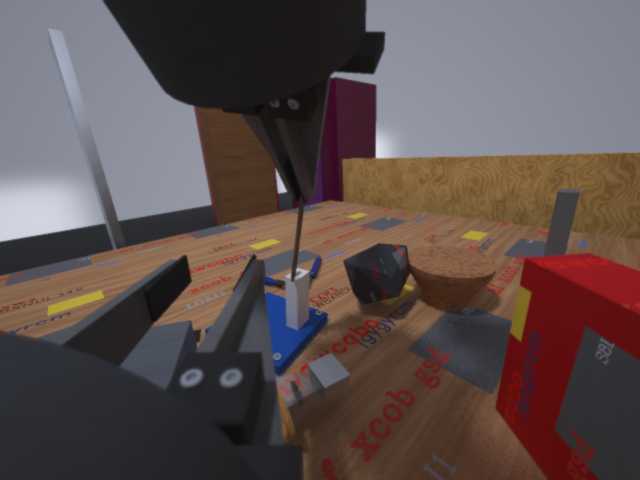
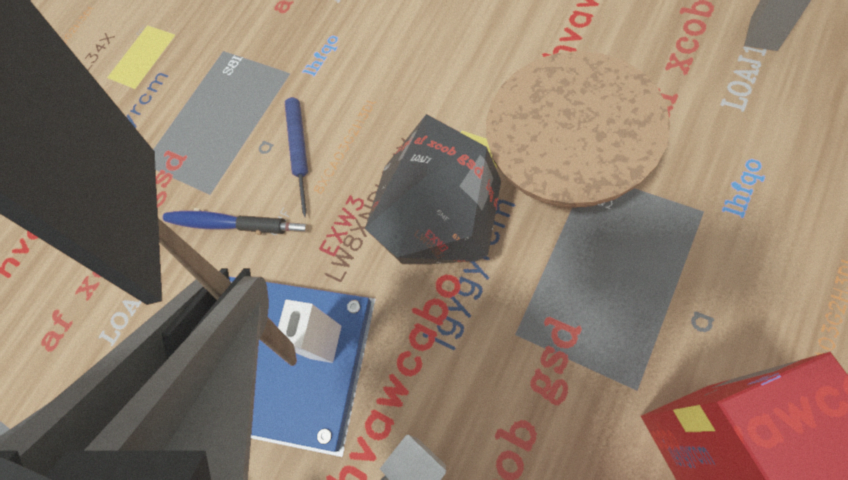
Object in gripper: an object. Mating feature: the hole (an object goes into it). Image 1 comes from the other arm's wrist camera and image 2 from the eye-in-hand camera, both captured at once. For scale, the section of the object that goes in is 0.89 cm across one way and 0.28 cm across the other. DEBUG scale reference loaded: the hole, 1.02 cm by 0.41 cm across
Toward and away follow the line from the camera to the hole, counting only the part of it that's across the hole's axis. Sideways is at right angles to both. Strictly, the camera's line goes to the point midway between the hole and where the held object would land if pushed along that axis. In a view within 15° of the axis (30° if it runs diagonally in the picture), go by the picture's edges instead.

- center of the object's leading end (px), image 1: [292, 280]
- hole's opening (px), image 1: [297, 273]
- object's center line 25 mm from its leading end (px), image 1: [296, 247]
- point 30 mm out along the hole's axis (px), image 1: [297, 236]
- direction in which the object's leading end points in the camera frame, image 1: [-0.14, 0.94, 0.31]
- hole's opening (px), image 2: [293, 323]
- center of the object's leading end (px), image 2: [294, 356]
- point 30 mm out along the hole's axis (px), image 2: [261, 305]
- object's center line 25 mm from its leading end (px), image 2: [275, 339]
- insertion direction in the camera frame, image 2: [0.10, 0.35, 0.93]
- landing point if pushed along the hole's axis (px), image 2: [295, 356]
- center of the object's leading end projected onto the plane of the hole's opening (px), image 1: [292, 281]
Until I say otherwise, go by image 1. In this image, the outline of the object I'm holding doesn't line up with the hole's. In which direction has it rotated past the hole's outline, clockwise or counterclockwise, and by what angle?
Counterclockwise, 25°.
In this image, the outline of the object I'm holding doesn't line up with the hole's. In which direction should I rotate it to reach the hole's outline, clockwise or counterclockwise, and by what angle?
Clockwise, 25°.
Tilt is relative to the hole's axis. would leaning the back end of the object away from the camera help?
no
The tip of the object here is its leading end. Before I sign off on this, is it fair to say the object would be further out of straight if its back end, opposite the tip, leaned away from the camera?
Yes
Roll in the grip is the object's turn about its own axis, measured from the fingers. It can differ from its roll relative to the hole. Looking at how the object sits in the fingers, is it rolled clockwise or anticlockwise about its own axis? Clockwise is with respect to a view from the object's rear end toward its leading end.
anticlockwise
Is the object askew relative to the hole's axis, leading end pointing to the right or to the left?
left
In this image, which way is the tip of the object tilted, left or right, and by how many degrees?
Left, 7 degrees
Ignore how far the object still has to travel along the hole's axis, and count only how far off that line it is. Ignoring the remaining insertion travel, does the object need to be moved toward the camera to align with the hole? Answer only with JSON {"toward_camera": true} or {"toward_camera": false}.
{"toward_camera": false}
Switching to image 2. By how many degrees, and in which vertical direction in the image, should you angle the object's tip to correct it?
7° up
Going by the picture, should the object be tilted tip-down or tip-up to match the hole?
tip-up
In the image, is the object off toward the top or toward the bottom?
Bottom
